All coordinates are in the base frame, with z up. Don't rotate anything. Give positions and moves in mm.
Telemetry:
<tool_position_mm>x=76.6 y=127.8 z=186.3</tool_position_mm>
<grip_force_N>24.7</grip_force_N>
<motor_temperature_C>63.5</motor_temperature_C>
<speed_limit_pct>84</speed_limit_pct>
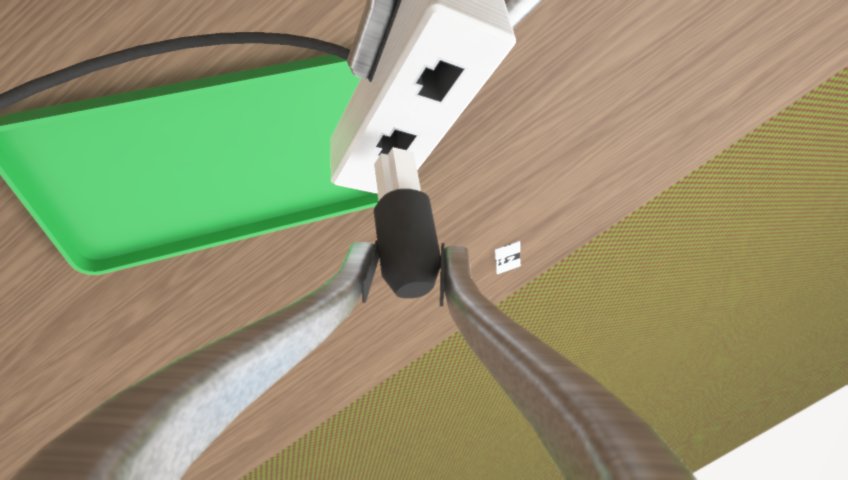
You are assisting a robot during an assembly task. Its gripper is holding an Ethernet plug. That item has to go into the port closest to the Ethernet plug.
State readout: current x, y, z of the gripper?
x=76.6 y=127.8 z=186.3
